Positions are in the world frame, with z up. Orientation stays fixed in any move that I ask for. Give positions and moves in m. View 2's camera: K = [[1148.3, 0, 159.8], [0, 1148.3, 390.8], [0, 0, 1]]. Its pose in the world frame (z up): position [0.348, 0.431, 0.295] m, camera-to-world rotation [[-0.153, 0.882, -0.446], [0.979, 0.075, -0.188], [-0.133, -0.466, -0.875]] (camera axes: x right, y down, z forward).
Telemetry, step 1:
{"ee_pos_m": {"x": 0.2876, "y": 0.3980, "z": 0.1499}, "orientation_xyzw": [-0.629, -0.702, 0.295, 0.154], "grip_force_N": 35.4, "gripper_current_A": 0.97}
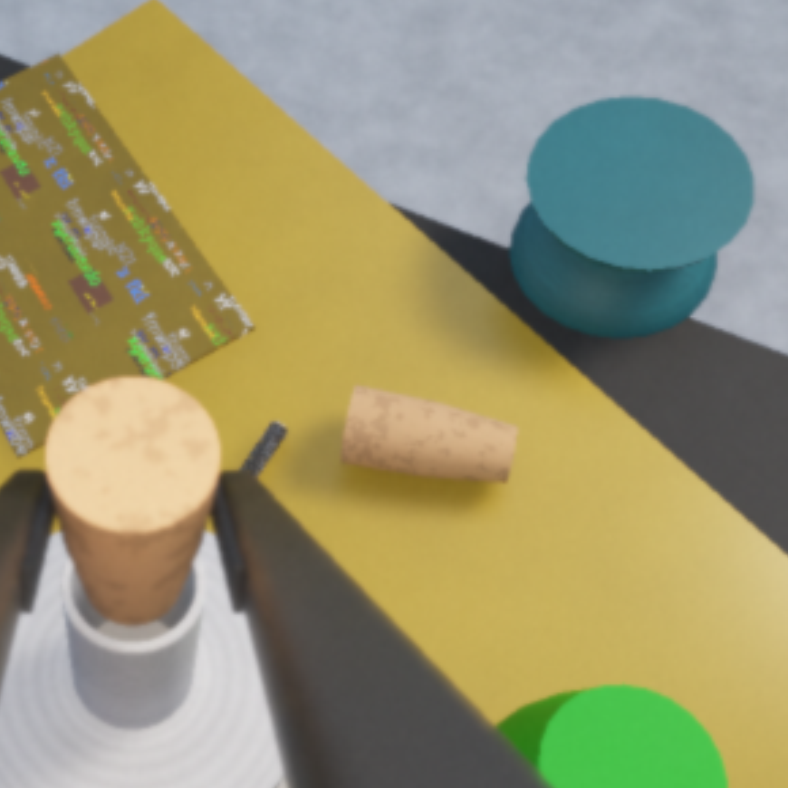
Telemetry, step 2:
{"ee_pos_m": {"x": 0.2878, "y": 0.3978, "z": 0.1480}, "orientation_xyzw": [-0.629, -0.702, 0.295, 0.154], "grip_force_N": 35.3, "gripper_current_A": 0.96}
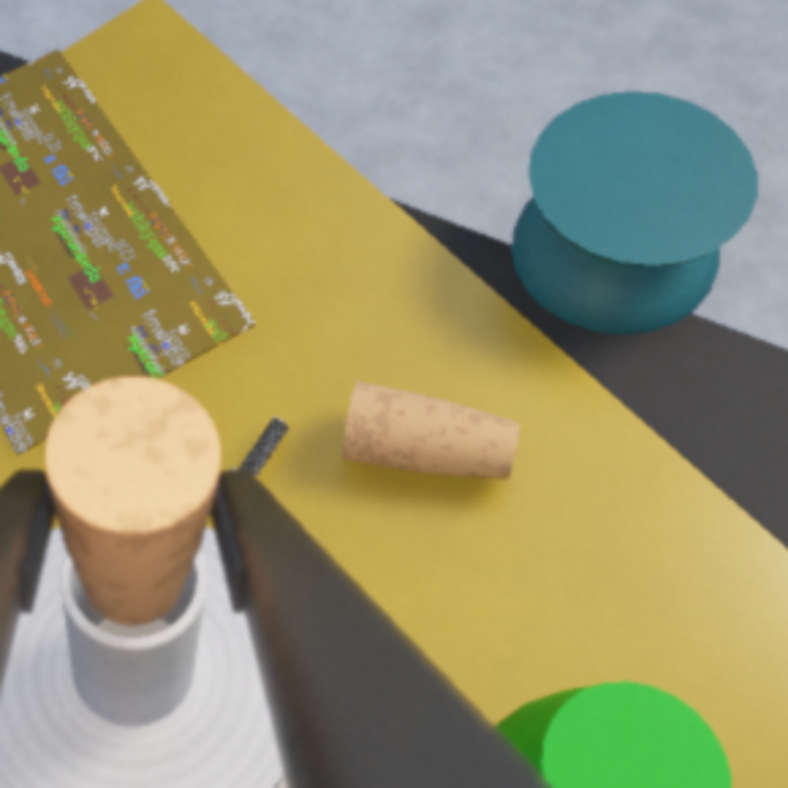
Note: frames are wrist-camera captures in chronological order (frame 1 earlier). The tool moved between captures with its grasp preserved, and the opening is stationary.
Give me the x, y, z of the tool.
{"x": 0.2878, "y": 0.3978, "z": 0.1480}

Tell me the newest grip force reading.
35.3 N

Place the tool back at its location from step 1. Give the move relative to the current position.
{"x": -0.0002, "y": 0.0002, "z": 0.0019}

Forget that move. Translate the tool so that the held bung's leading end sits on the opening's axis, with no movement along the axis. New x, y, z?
{"x": 0.2838, "y": 0.3972, "z": 0.1477}

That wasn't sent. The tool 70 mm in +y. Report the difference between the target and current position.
{"x": 0.0000, "y": 0.0700, "z": 0.0000}
